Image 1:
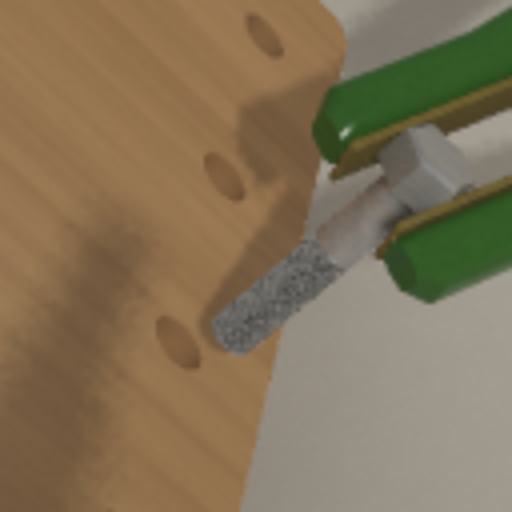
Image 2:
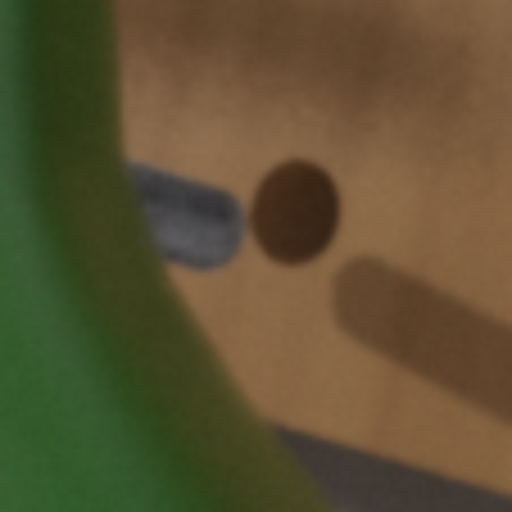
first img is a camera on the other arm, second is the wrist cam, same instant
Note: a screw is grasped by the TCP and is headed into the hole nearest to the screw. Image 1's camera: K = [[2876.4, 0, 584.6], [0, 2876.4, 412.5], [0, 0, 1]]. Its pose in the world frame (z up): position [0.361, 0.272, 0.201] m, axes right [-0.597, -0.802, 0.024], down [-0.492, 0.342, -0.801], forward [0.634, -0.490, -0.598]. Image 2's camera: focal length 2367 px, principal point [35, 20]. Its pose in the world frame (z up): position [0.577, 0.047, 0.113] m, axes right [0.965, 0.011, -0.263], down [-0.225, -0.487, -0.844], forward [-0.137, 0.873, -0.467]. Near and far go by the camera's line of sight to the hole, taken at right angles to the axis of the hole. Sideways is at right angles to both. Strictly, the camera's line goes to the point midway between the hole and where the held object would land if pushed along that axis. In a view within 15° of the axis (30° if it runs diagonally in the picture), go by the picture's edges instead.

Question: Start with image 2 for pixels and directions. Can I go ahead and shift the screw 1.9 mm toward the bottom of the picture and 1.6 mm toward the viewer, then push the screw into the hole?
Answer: No. That move goes the wrong way. Swing the screw's back end 3° toward the bottom of the picture and 2° away from the viewer, pivoting on its tip. Move the screw 1.9 mm toward the top of the picture and 1.6 mm toward the viewer. Then slide it straight in.
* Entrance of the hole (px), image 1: [178, 343]
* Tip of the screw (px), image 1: [228, 337]
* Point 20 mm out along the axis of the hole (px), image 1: [323, 237]
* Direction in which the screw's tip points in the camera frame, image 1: [-0.73, 0.55, 0.41]
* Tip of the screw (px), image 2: [211, 229]
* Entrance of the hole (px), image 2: [294, 212]
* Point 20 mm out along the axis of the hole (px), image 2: [80, 167]
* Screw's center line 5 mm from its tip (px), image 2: [163, 215]
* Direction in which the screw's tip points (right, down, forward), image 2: [0.60, 0.22, 0.77]
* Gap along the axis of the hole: 5.4 mm
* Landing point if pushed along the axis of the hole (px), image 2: [265, 240]
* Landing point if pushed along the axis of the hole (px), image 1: [189, 365]
